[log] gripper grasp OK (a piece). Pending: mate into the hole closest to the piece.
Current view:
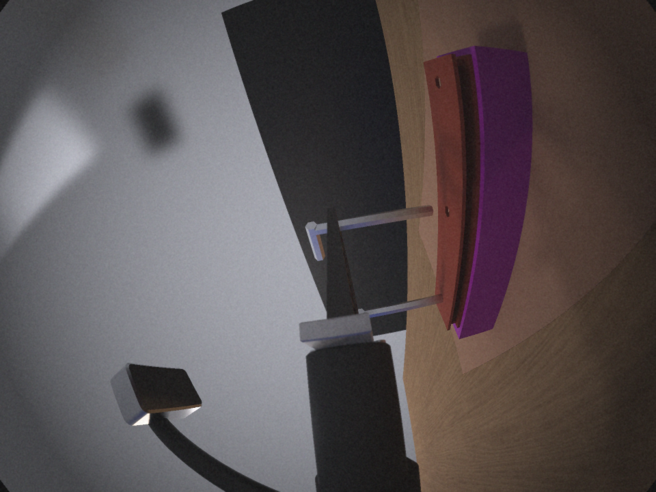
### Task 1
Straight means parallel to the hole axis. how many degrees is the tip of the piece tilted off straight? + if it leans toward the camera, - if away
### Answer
-3.5°
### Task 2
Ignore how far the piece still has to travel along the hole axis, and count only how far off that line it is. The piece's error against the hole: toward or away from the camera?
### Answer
Away
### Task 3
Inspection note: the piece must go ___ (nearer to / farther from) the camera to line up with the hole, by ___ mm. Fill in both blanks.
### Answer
Nearer to, 3 mm
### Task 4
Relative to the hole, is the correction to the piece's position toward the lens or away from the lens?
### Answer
Toward the lens
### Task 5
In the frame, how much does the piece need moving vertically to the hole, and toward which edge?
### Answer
2 mm, toward the bottom edge
